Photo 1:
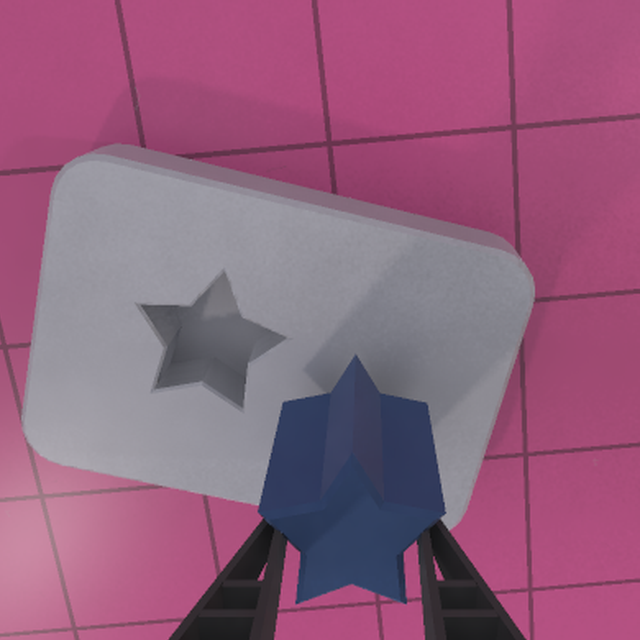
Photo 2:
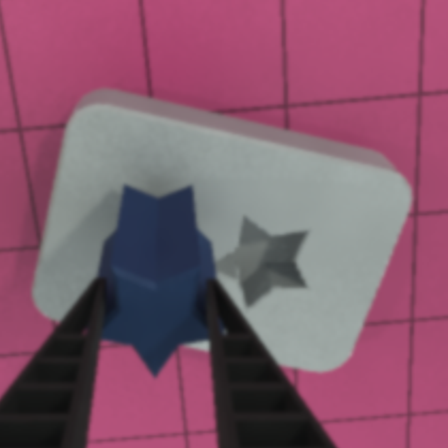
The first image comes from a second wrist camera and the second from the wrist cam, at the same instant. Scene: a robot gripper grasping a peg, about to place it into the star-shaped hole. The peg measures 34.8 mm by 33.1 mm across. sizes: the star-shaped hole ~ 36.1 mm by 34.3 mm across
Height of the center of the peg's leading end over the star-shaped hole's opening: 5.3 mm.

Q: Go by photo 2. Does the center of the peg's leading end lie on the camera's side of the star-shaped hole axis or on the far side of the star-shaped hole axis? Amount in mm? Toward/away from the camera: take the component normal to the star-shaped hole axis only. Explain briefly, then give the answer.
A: Photo 2: leading end at (158, 224), star-shaped hole at (262, 264)
Photo 1: leading end at (355, 421), star-shaped hole at (209, 344)
Let g be the gap along the axis, d the offset away from photo 2's camera, and s the offset to the right in photo 2
s ≈ -32.4 mm
In photo 2 it looks -19.7 mm out along the axis: 0.56 g + 0.82 d + 0.12 s = -19.7
In photo 1 it looks 1.5 mm out along the axis: 0.42 g - 0.73 d + 0.54 s = 1.5
Solving: g = 5.4 mm, d = -22.9 mm
=> 22.9 mm to the camera's side
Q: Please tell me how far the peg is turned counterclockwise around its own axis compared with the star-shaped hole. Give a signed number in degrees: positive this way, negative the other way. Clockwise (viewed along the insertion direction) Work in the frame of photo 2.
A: 13
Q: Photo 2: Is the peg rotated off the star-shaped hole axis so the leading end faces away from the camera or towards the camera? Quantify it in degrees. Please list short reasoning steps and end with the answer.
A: If it were straight, the peg would be seen about 29° from end-on
It's seen about 29° from end-on
Its back end leans 29 - 29 = 0°
=> 0°
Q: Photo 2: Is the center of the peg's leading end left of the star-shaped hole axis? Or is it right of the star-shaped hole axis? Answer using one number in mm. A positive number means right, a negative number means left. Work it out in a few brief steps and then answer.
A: Leading end at (158, 224), star-shaped hole at (262, 264)
Gap along the axis ≈ 5.3 mm
Pushed straight in, it lands at (158, 216)
Its miss has a component of 97.0 px left
Scale that way ≈ 3.0 px/mm
Offset = 97.0 / 3.0 = 32.3 mm
=> -32.3
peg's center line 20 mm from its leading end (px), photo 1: (354, 464)
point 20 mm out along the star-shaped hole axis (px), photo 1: (191, 379)
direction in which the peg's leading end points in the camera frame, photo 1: [-0.02, -0.29, 0.96]
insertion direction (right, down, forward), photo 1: [-0.02, -0.29, 0.96]
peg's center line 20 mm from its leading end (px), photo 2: (157, 259)
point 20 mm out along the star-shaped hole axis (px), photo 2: (273, 300)
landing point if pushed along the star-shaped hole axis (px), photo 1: (355, 411)
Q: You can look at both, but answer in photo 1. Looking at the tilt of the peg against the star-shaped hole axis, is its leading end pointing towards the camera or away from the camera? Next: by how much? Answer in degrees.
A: 0°
